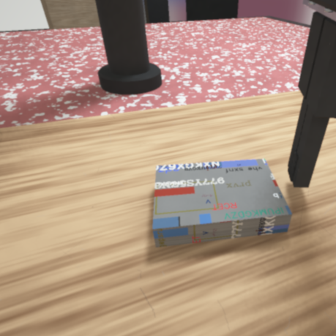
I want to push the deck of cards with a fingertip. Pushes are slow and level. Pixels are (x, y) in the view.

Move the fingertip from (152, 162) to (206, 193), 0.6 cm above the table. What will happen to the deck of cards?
It slides, and turns counterclockwise by about 25° (seen from above).
